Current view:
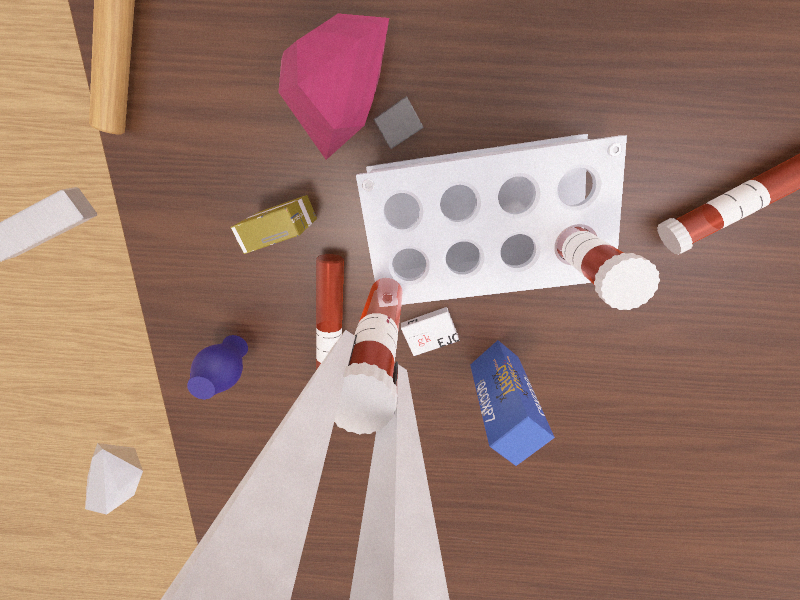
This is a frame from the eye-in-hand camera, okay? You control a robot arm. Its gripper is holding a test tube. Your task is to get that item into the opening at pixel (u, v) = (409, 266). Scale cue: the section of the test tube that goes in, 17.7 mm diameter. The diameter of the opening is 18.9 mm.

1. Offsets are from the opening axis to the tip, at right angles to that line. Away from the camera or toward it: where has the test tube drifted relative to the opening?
Away from it
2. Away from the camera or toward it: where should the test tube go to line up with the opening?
Toward it
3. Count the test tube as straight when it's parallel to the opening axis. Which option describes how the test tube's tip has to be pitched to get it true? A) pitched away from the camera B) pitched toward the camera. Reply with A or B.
B
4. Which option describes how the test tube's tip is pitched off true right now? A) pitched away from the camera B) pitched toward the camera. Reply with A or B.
A
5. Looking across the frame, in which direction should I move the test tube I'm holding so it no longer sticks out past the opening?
To the right.
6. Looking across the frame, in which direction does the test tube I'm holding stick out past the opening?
To the left.
